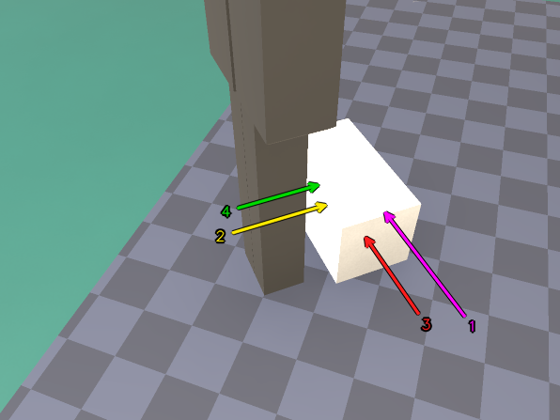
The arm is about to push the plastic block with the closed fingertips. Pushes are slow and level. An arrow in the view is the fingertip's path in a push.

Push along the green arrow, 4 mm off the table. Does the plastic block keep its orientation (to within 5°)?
No.
